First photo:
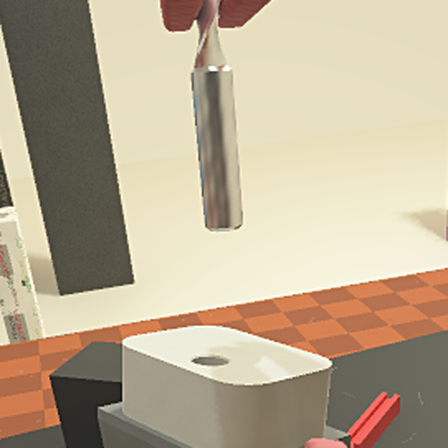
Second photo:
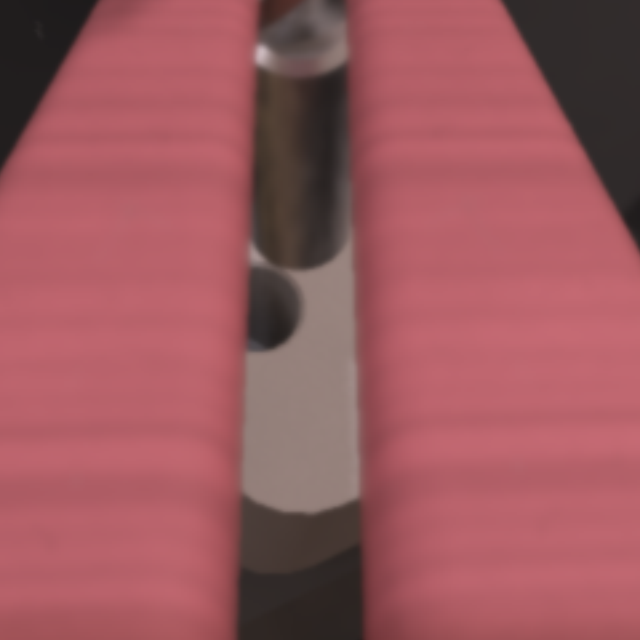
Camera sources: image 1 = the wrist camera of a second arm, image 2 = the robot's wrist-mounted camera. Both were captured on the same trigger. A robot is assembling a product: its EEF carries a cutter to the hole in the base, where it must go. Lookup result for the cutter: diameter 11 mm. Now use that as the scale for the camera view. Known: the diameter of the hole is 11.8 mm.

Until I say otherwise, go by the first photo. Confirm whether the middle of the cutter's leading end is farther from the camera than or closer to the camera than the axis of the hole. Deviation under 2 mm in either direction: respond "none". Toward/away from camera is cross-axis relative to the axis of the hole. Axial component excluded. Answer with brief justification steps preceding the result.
The first photo: leading end at (224,228), hole at (209,360)
The second photo: leading end at (300,227), hole at (255,306)
Let g be the gap along the axis, d the offset away from the first photo's camera, and s the offset to the right in the first photo
s ≈ 2.7 mm
In the first photo it looks 37.2 mm out along the axis: 0.96 g + 0.27 d = 37.2
In the second photo it looks 9.2 mm out along the axis: 0.43 g + 0.9 d - 0.05 s = 9.2
Solving: g = 41.4 mm, d = -9.4 mm
=> closer
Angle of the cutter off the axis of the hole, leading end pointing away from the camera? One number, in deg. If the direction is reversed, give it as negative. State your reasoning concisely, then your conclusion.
If it were straight, the cutter would be seen about 83° from end-on
It's seen about 80° from end-on
Its rear end leans 83 - 80 = 3° closer to the camera, so its leading end points farther from the camera
=> 3
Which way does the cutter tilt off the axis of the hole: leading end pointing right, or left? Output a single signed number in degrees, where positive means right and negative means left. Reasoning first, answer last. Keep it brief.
Leading end at (224,228)
50 mm back along its center line: (207,28)
If it were straight, that would be at (233,28)
The difference has a component of 25.6 px left
At about 3.88 px/mm, that's 25.6 / 3.88 = 6.6 mm
Its rear end leans asin(6.6 / 50) = 8° that way, so its leading end points right
=> 8
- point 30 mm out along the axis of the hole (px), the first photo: (213,263)
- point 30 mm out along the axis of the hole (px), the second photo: (287,197)
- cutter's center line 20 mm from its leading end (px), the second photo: (300,135)
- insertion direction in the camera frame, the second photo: [-0.23, 0.58, 0.78]
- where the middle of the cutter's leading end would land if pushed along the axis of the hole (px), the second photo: (252,378)
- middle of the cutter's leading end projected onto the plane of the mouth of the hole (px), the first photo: (218,368)
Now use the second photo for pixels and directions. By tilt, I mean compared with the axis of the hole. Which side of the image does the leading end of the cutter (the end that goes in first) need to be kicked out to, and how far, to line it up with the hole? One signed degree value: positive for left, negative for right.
8°
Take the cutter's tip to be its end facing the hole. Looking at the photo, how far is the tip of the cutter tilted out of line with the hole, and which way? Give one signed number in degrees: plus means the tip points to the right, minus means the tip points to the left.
8°
